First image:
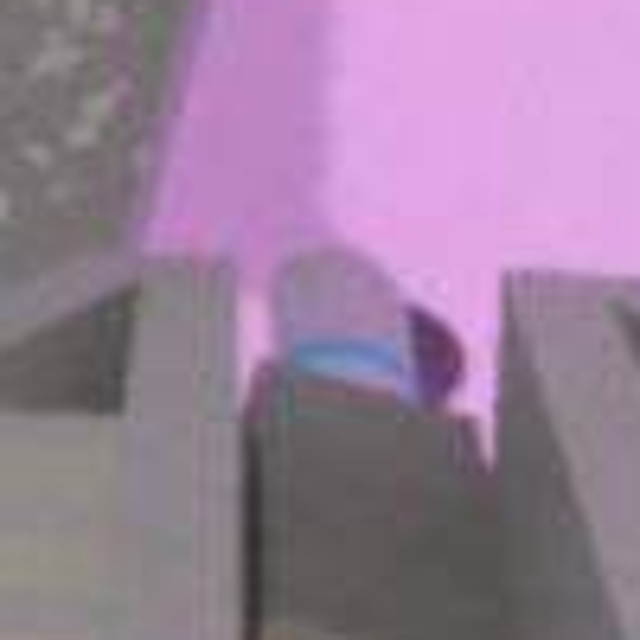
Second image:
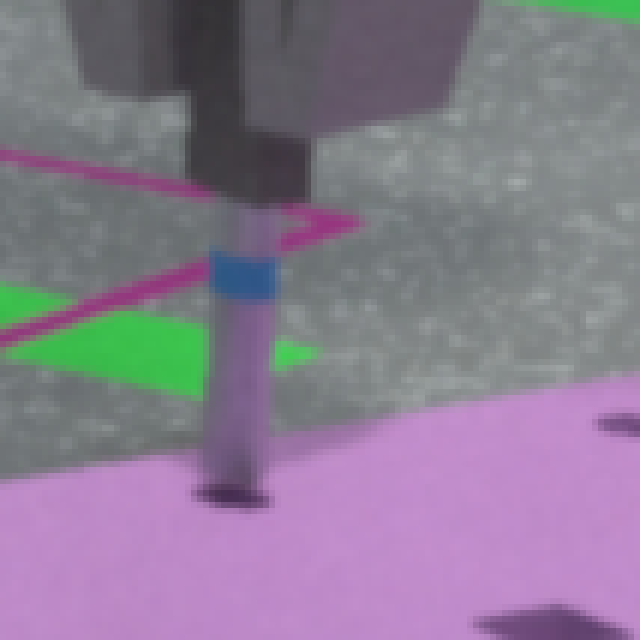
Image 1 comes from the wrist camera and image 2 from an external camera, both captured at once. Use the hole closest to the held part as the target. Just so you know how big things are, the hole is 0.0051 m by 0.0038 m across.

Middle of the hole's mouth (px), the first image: x=385, y=358
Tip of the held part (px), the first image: x=337, y=299
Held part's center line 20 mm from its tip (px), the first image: x=355, y=491
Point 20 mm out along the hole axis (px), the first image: x=403, y=556
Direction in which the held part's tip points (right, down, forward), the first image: [0.00, -0.14, 0.99]
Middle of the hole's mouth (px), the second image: x=232, y=496
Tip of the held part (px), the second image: x=234, y=472
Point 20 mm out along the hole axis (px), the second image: x=247, y=129
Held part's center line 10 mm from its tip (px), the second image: x=242, y=292
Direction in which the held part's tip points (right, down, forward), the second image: [-0.05, 0.92, 0.38]
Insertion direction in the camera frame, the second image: [-0.04, 0.93, 0.38]
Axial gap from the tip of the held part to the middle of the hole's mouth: 0.6 mm
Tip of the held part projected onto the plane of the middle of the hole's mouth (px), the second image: x=233, y=482
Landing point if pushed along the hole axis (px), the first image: x=337, y=294
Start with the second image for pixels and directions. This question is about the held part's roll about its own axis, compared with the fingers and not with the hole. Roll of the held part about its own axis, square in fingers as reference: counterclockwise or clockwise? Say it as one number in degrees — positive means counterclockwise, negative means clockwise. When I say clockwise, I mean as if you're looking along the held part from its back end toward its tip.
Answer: -14
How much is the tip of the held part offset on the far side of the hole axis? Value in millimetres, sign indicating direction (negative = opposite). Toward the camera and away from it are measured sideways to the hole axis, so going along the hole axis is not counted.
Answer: 2.6
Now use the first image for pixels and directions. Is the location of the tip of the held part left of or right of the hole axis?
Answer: Left
